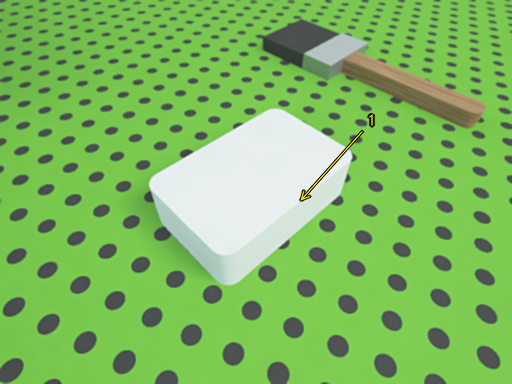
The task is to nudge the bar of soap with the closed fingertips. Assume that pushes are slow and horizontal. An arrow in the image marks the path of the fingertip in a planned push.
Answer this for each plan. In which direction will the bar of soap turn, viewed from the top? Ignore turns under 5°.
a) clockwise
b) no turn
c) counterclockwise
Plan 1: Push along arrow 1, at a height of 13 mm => a
